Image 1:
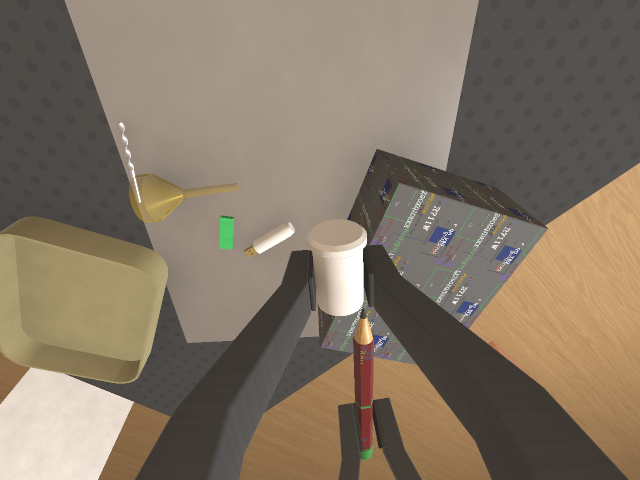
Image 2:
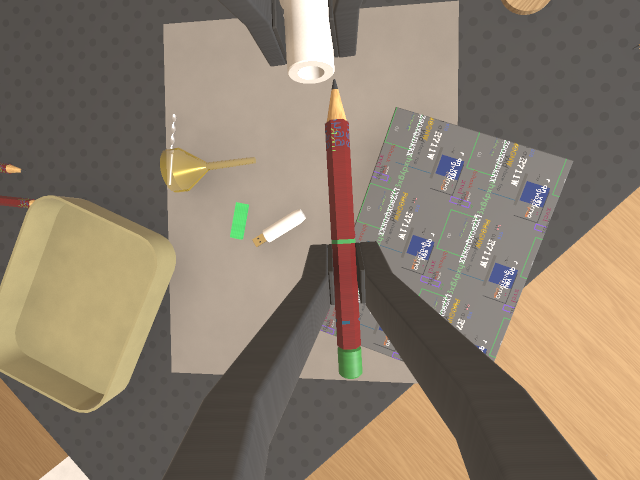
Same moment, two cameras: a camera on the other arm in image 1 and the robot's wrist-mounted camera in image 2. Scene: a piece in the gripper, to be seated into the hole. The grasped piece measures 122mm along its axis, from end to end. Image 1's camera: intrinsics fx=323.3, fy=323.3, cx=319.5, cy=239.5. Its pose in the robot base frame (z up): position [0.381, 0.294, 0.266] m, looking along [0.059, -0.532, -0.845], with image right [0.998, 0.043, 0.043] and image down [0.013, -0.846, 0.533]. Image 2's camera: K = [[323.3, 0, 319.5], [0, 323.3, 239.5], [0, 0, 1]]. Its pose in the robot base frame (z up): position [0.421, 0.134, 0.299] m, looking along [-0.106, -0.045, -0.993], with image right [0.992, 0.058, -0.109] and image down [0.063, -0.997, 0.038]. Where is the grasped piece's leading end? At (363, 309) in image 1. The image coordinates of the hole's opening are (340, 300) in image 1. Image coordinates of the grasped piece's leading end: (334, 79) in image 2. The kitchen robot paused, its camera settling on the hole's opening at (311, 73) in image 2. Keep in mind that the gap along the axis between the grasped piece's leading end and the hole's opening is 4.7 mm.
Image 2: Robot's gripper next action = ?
Move the piece 9 mm left and 3 mm away from the camera. Then guide it straight in.
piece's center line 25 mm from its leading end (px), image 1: (363, 348)
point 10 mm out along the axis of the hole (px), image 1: (341, 317)
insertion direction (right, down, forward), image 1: [-0.08, -0.85, -0.52]
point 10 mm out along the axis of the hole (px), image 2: (312, 97)
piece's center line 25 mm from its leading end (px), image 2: (337, 140)
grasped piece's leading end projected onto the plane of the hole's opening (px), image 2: (333, 68)
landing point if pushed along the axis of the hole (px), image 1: (363, 301)
